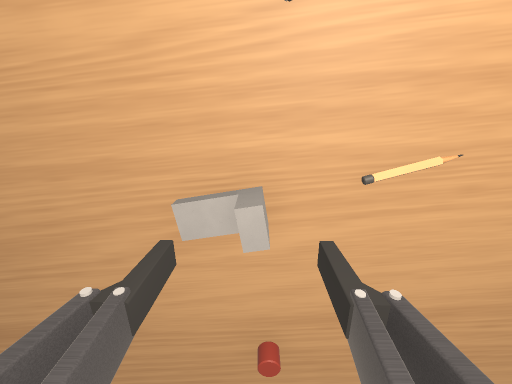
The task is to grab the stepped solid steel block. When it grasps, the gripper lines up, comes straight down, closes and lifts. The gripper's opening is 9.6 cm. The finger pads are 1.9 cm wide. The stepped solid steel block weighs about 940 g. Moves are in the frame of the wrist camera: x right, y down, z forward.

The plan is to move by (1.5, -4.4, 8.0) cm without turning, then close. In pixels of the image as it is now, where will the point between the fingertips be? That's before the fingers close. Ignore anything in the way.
(264, 189)

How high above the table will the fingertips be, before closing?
1.9 cm

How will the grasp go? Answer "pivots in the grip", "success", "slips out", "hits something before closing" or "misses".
success
